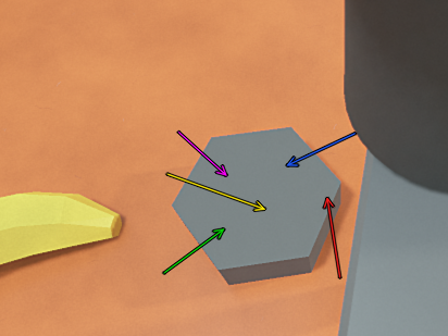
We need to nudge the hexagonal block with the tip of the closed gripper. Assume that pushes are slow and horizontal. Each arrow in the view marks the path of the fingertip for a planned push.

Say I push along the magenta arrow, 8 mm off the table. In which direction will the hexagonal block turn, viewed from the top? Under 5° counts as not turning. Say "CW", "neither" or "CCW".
neither
